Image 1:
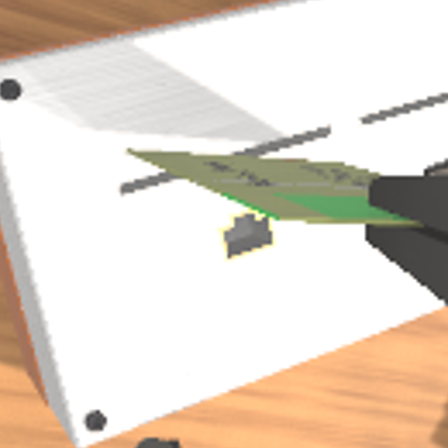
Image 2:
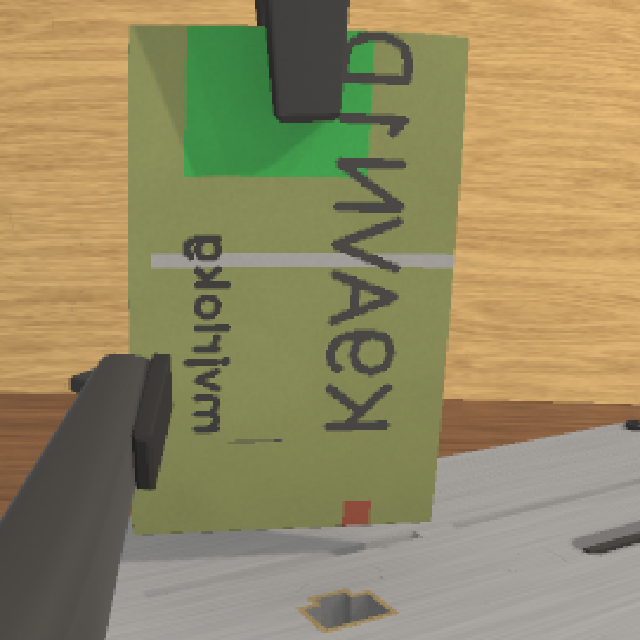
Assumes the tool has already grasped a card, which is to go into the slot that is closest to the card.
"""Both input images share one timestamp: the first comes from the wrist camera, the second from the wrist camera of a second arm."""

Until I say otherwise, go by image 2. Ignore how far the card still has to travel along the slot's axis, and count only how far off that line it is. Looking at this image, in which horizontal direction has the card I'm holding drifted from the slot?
To the left.
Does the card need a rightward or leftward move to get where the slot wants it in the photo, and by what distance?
Rightward, 1.0 mm
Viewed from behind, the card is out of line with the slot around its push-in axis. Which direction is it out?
Clockwise
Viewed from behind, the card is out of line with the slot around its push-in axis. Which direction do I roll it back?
Counterclockwise
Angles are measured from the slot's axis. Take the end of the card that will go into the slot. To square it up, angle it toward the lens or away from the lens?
Toward the lens
